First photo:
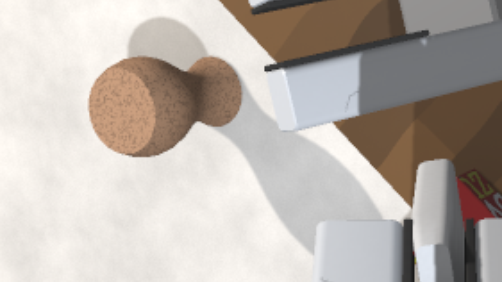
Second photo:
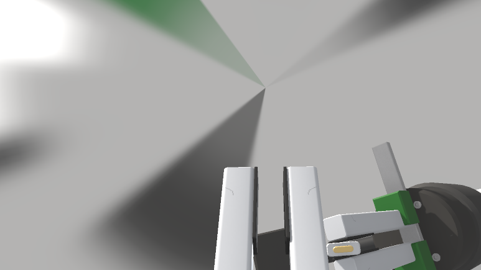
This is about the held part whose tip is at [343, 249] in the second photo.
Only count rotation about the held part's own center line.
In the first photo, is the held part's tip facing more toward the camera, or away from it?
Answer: Away
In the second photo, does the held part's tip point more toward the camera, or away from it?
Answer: Toward
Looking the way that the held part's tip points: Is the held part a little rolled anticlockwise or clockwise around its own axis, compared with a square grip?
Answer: Anticlockwise
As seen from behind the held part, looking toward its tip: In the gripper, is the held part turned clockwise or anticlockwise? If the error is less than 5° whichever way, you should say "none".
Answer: Anticlockwise
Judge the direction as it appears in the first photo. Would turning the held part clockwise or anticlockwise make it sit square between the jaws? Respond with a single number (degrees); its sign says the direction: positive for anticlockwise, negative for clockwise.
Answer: -8
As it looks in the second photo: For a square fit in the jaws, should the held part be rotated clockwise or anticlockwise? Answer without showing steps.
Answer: Anticlockwise
